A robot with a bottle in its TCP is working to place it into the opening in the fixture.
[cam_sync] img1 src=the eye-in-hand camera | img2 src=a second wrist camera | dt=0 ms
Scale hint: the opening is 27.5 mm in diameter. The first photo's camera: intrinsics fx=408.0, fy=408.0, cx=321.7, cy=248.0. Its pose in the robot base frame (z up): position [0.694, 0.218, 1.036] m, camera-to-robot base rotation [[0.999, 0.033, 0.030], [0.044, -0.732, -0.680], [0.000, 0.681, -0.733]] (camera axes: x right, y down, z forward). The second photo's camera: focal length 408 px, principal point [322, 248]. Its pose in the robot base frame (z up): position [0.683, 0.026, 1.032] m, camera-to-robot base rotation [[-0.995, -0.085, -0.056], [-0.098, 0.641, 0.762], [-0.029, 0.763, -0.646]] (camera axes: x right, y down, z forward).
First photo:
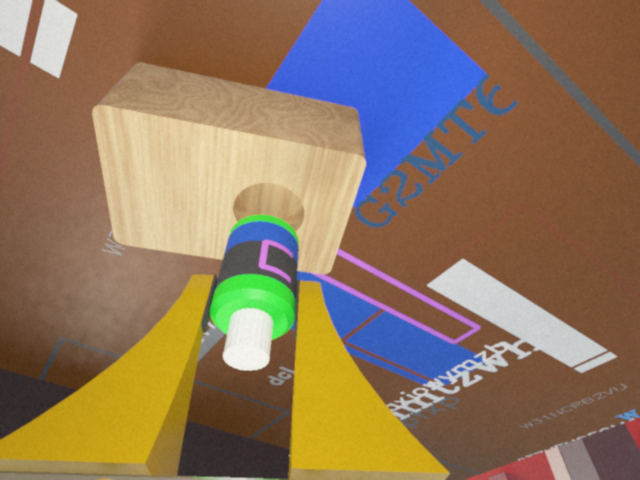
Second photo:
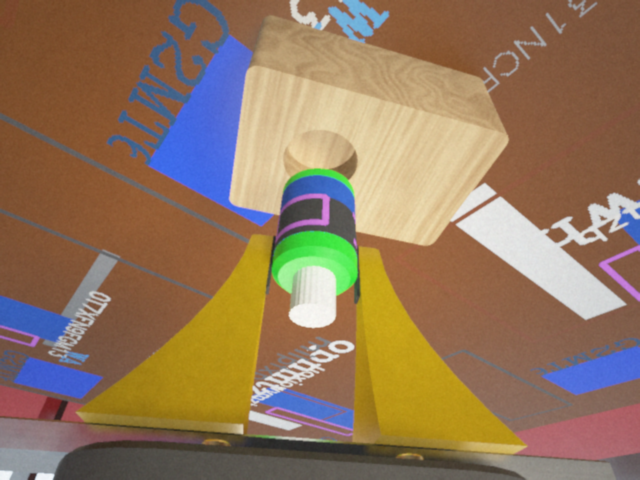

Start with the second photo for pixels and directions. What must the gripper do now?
It's lined up and straight, so push it straight in.
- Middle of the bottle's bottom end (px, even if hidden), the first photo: [264, 238]
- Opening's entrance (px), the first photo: [269, 212]
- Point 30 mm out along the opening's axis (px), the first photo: [260, 268]
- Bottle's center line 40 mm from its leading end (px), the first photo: [250, 331]
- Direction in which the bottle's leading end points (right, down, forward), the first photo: [0.00, -0.68, 0.73]
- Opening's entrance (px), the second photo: [320, 162]
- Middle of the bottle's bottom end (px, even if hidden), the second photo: [318, 192]
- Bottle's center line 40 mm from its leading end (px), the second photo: [313, 289]
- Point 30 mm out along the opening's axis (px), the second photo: [317, 221]
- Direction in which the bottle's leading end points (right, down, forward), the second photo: [0.03, -0.76, 0.65]
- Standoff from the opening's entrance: 15.8 mm
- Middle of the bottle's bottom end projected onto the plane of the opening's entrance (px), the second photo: [320, 163]
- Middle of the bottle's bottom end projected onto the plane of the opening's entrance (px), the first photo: [268, 211]
